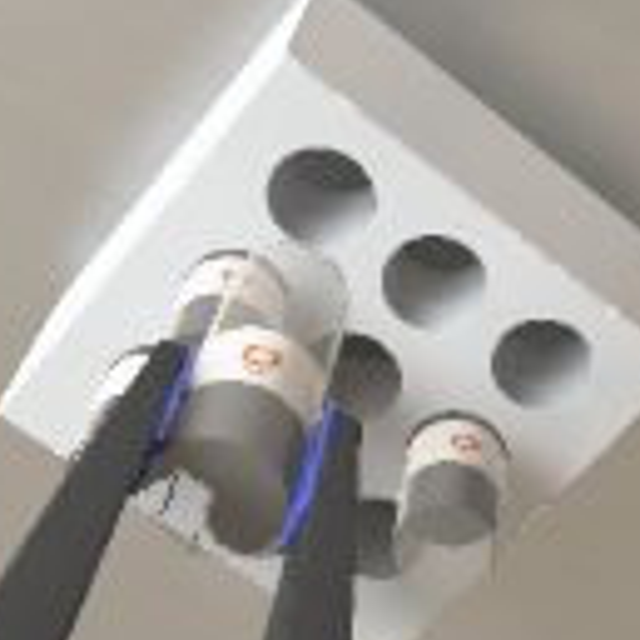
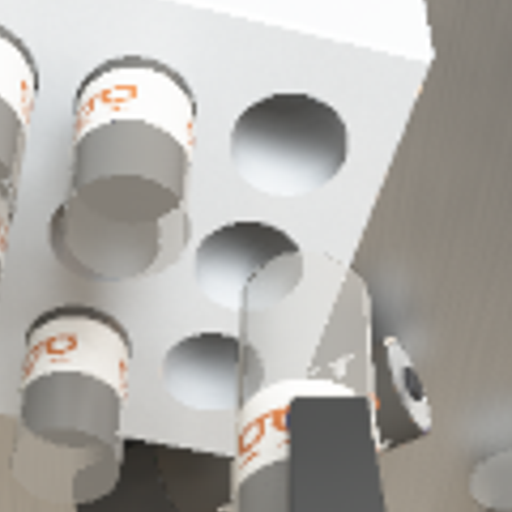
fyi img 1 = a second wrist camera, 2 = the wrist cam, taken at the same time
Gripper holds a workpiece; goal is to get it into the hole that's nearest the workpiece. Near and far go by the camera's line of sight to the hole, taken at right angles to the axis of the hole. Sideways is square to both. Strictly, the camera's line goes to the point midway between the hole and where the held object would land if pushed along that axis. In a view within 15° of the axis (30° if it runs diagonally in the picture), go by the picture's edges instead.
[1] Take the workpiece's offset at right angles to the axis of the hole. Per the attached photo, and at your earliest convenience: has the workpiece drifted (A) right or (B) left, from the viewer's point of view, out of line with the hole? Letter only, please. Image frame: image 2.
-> A
